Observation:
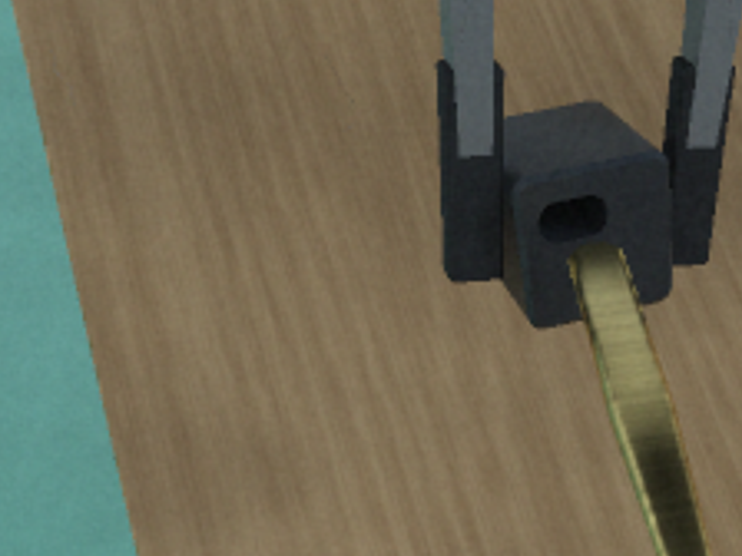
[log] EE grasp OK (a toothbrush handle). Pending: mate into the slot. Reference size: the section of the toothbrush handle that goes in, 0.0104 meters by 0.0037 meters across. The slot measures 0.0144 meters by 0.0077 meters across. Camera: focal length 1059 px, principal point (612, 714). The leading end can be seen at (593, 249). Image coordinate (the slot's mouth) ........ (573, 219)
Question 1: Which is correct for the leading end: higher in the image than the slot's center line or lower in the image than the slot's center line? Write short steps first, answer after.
Leading end at (593, 249), slot at (573, 219)
Gap along the axis ≈ 11.2 mm
Pushed straight in, it lands at (574, 228)
Its miss has a component of 8.7 px down in the image
Scale that way ≈ 5.3 px/mm
Offset = 8.7 / 5.3 = 1.6 mm
=> lower
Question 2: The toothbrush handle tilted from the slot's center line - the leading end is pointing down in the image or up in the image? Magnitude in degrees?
up, 3°
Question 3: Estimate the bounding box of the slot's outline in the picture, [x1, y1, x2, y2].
[538, 195, 608, 243]
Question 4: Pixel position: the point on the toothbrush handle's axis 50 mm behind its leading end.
(635, 389)
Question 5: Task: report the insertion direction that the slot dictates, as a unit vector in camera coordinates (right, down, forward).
[-0.34, -0.66, 0.67]
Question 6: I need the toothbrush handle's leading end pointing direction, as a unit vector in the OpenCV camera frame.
[-0.15, -0.73, 0.66]
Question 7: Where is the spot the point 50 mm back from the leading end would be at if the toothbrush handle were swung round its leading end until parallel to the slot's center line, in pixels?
(696, 365)
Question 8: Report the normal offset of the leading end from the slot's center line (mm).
1.6 mm
